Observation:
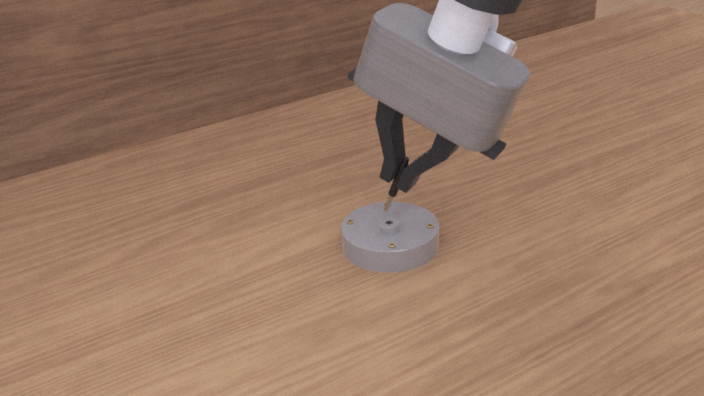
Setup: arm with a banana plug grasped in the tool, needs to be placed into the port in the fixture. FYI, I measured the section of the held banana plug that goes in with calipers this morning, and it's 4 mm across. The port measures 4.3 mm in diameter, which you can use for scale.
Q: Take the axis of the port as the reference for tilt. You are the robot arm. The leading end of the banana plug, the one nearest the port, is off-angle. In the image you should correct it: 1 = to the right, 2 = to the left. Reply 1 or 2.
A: 1
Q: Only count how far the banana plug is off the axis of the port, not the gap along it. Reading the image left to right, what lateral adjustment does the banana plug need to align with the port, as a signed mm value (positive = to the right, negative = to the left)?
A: +2.4 mm
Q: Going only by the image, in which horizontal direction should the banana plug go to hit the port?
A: Rightward
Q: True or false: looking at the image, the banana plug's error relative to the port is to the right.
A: False
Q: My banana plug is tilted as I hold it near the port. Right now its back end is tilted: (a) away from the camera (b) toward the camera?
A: b
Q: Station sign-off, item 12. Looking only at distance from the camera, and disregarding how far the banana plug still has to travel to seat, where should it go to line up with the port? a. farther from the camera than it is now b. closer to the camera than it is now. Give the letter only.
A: a
